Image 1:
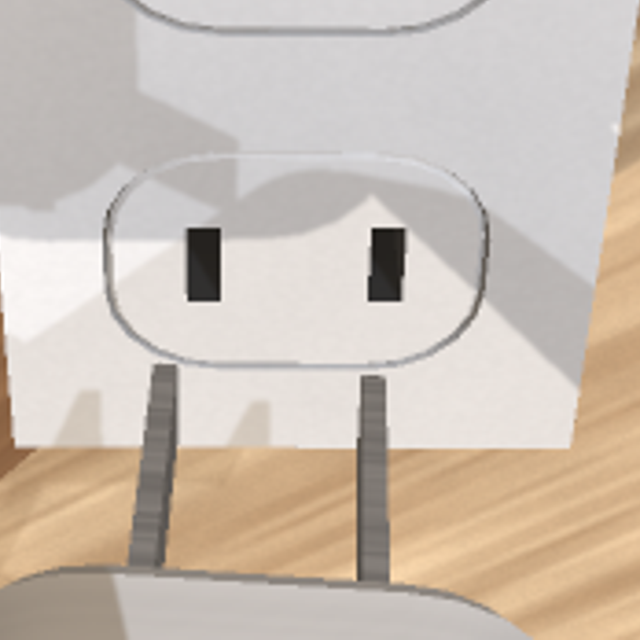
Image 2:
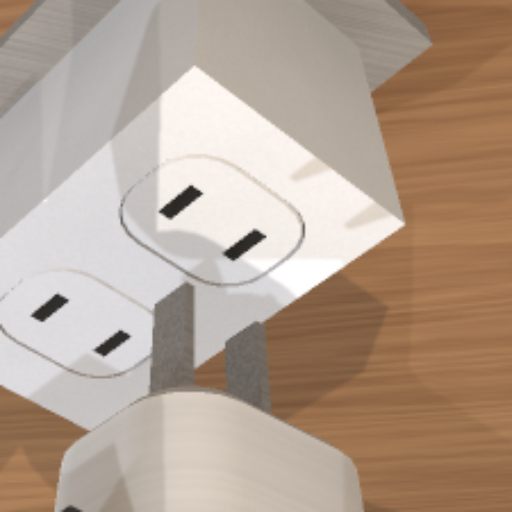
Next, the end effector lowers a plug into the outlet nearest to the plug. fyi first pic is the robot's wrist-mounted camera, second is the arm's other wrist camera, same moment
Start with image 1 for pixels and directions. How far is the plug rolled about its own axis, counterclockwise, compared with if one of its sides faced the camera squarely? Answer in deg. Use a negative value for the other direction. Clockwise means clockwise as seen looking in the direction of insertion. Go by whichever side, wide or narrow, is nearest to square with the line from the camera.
+1
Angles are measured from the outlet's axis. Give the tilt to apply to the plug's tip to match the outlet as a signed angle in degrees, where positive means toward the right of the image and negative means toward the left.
-3°
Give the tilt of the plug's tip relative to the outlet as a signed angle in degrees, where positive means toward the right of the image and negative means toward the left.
+3°
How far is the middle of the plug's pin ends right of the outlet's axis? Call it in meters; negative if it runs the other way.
-0.0020
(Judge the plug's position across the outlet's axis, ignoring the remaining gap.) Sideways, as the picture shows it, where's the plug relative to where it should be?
Too far left
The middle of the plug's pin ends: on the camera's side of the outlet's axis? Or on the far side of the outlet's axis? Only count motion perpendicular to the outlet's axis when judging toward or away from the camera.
Camera's side
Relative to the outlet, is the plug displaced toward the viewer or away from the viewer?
Toward the viewer
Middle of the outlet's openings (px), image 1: (295, 265)
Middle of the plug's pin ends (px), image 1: (268, 400)
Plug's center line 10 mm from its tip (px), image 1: (260, 553)
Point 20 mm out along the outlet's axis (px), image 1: (304, 539)
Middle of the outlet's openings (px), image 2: (212, 224)
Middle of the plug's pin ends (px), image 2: (210, 312)
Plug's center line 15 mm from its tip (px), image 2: (211, 428)
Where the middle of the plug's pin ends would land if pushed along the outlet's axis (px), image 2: (212, 239)
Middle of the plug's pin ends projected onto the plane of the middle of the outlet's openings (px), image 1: (266, 240)
